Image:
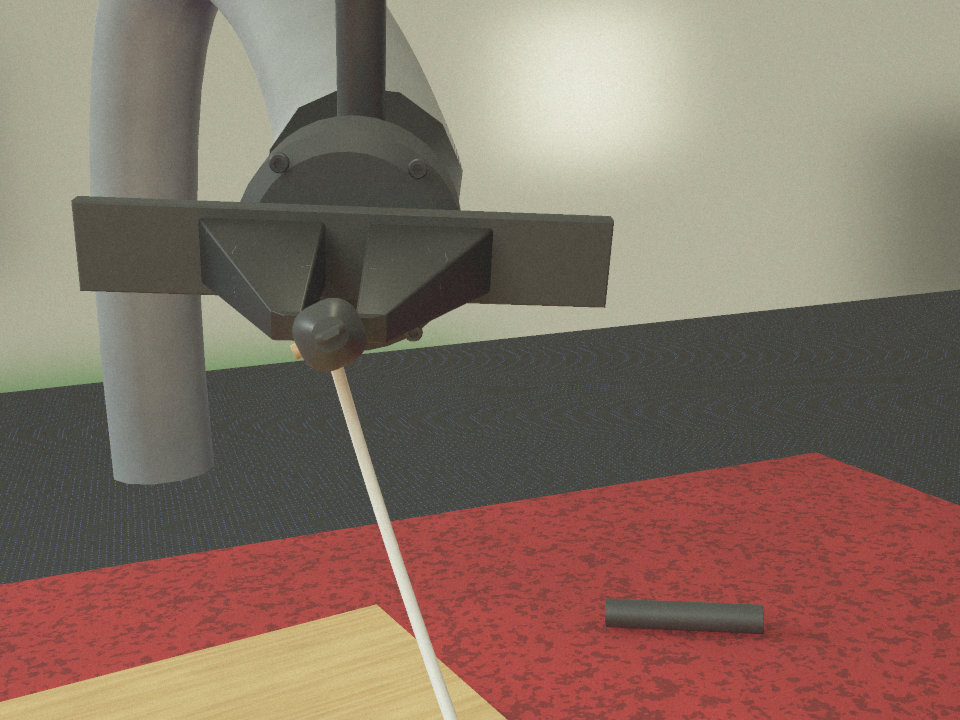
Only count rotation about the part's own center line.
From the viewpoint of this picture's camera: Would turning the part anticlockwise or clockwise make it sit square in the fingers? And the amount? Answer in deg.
28° clockwise

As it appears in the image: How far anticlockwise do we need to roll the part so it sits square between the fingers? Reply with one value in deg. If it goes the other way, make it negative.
-28
